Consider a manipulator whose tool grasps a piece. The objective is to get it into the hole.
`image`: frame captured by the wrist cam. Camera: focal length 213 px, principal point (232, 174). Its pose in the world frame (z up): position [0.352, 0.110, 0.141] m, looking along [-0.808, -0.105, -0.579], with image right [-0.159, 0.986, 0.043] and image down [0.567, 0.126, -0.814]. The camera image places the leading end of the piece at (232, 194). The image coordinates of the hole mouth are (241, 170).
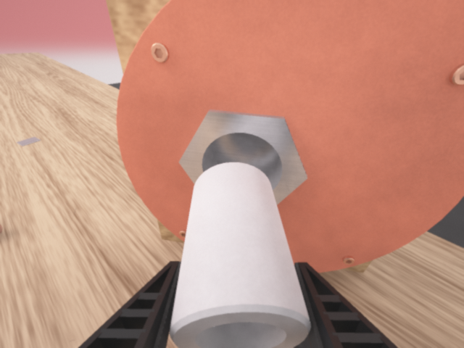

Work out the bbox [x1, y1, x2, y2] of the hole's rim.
[202, 132, 282, 200]
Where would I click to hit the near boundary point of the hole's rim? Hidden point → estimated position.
(249, 133)
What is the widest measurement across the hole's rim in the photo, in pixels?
81 px
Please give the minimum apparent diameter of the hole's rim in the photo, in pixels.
67 px
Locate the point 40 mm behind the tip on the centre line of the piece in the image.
(238, 303)
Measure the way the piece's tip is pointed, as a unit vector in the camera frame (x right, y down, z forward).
[-0.04, -0.60, 0.80]
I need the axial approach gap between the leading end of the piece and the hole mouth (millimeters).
11.0 mm
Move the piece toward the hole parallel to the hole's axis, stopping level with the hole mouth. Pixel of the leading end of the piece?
(236, 178)
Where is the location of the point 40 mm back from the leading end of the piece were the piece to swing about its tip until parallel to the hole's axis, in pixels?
(207, 299)
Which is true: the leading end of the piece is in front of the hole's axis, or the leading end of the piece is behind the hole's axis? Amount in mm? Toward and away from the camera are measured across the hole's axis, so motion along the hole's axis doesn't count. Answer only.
behind, 5.1 mm
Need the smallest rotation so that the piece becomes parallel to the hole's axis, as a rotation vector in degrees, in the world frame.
[0, -1, -11]
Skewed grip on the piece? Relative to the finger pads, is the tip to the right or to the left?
left
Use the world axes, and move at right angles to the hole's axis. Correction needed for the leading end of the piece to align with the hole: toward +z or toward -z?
+z
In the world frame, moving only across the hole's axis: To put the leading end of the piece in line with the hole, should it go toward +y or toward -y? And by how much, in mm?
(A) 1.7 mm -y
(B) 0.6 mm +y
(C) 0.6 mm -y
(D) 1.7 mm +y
D
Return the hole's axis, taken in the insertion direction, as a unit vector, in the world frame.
[-1.00, 0.00, 0.00]
